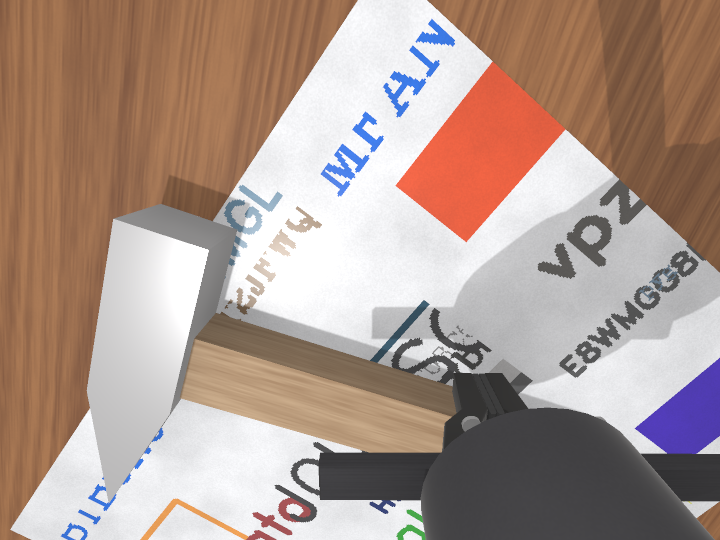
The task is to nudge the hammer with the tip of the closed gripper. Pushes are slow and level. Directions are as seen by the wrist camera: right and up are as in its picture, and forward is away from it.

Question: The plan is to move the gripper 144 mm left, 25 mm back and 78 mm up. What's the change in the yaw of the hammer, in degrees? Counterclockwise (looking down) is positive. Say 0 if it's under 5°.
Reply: 39

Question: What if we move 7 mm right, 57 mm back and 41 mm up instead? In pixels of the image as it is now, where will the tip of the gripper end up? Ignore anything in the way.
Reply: (572, 288)
